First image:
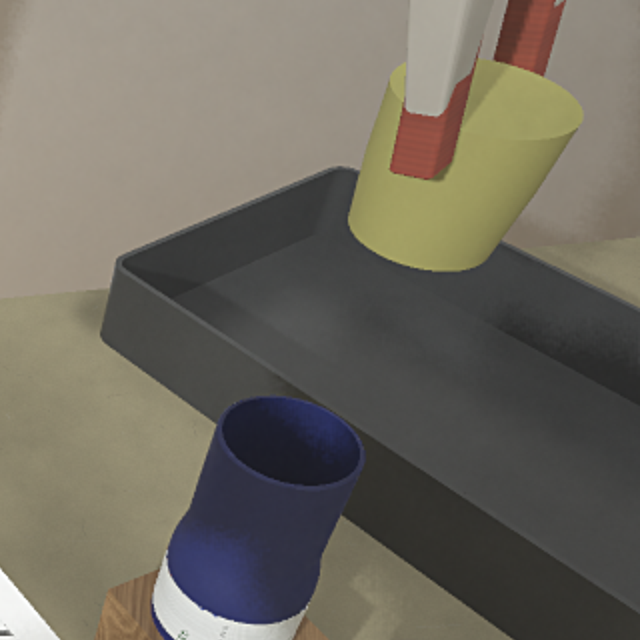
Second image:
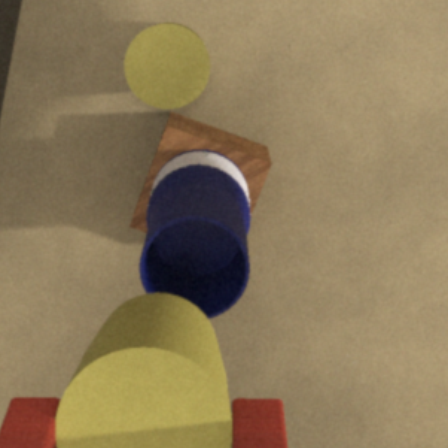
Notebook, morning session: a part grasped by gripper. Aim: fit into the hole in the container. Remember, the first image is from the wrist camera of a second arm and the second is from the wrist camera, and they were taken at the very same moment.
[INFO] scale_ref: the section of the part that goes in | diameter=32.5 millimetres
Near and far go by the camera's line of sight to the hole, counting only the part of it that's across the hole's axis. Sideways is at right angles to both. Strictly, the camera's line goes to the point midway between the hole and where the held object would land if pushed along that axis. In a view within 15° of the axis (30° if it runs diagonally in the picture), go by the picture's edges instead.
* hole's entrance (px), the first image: (290, 439)
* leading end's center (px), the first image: (418, 232)
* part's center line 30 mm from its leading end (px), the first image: (481, 101)
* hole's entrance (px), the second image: (194, 269)
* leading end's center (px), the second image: (157, 350)
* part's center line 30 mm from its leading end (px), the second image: (144, 427)
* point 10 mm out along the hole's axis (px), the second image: (193, 283)
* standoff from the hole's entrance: 60.4 mm
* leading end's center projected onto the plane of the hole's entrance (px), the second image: (173, 248)
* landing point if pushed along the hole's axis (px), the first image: (329, 439)
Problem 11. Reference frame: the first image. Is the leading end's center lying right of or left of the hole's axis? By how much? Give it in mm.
right, 8.4 mm
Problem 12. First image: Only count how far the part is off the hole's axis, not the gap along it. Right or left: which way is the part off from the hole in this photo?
It's off to the right.
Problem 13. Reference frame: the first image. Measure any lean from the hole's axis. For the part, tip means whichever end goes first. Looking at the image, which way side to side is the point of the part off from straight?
Left
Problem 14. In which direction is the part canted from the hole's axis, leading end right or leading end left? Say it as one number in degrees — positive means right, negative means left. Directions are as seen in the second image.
0
